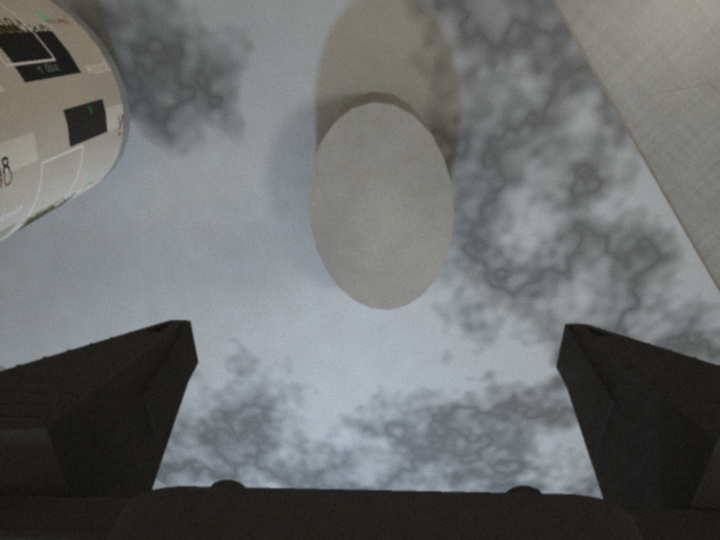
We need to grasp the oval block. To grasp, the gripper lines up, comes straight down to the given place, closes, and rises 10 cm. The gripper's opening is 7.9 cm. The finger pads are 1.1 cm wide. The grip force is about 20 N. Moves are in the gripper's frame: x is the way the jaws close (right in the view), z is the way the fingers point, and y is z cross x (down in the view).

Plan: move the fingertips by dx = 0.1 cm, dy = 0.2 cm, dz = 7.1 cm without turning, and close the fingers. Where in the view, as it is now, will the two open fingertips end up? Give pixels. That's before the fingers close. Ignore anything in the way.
(266, 227) and (495, 228)

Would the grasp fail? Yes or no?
Yes

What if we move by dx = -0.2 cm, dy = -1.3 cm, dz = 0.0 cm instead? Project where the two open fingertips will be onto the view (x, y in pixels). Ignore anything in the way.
(177, 289) and (563, 292)

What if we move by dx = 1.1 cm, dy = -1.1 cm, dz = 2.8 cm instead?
(265, 244) and (575, 246)
